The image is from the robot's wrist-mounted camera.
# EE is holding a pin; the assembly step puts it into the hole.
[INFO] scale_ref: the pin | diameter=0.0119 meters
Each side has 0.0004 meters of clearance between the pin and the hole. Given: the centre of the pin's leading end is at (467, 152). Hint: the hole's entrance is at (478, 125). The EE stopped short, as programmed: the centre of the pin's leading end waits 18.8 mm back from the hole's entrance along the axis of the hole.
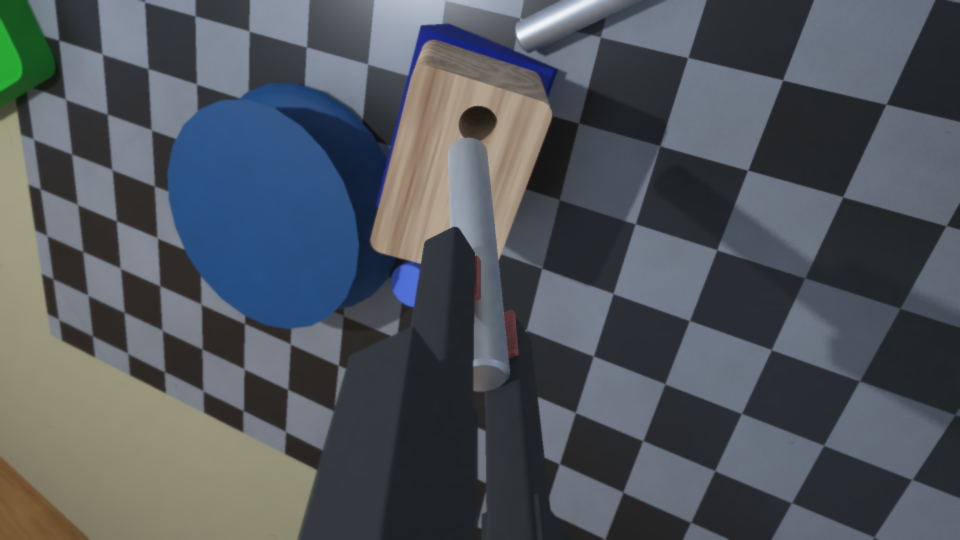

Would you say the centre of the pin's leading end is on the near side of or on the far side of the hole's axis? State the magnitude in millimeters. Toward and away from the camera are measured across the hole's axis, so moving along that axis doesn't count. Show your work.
Tip at (467, 152), hole at (478, 125)
Gap along the axis ≈ 18.8 mm
Pushed straight in, it lands at (468, 132)
Its miss has a component of 7.6 px to the far side
Scale that way ≈ 3.0 px/mm
Offset = 7.6 / 3.0 = 2.5 mm
=> 2.5 mm to the far side

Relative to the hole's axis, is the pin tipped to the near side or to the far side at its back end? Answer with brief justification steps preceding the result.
Tip at (467, 152)
50 mm back along its center line: (475, 273)
If it were straight, that would be at (463, 226)
The difference has a component of 49.8 px to the far side
At about 3.67 px/mm, that's 49.8 / 3.67 = 13.6 mm
Its back end leans asin(13.6 / 50) = 16° that way, so its tip points to the near side
=> far side
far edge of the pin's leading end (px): (466, 165)
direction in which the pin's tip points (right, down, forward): [-0.05, -0.72, 0.69]
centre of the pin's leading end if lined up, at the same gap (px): (478, 144)
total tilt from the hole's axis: 16°
